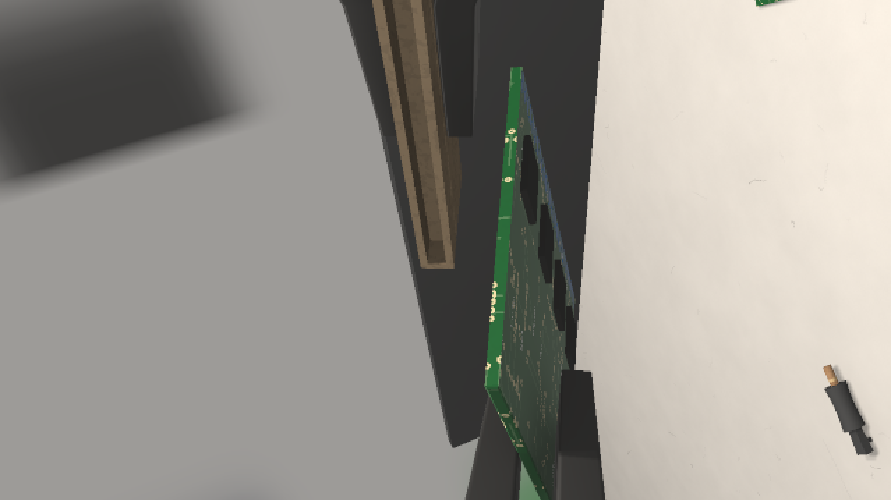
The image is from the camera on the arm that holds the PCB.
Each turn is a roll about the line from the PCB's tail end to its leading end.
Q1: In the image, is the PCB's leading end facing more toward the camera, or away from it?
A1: away
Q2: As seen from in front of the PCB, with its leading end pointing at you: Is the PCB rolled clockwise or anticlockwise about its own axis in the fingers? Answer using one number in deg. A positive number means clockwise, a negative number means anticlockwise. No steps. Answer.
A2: 11
